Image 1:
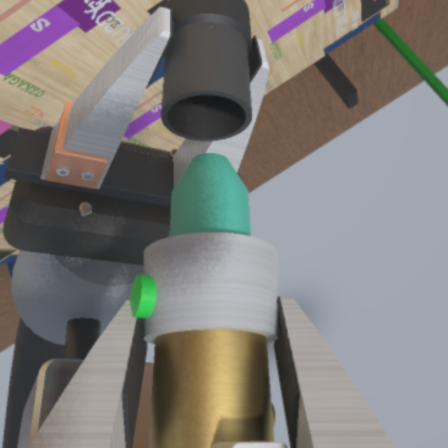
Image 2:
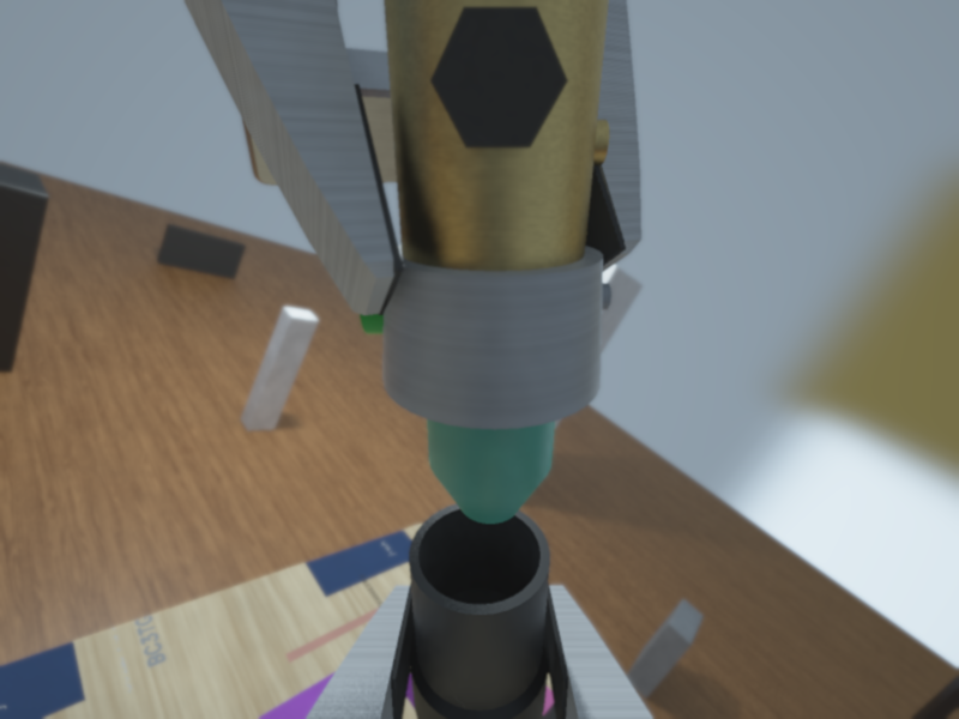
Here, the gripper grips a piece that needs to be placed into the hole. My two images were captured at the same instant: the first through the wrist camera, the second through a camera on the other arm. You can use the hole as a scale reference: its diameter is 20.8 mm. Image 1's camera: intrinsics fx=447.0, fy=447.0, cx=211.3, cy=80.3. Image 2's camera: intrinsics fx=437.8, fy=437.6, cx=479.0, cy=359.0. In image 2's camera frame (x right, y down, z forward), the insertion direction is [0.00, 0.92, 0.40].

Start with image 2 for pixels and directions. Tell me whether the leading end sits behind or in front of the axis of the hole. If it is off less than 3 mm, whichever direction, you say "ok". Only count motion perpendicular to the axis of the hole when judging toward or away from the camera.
ok
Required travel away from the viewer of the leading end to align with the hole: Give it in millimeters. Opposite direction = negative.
1.5
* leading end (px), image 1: (209, 162)
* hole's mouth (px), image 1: (206, 118)
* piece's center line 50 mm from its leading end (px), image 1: (211, 410)
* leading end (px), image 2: (489, 500)
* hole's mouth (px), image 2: (479, 549)
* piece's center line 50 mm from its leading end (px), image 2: (493, 148)
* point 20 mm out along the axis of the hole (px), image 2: (479, 452)
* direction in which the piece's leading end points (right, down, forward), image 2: [0.00, 0.92, 0.40]
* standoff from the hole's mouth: 11.9 mm
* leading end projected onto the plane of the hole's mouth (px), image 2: (489, 556)
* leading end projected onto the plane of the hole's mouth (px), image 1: (209, 122)
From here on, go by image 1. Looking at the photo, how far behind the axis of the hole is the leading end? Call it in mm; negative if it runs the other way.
2.0
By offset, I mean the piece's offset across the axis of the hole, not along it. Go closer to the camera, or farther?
Closer.
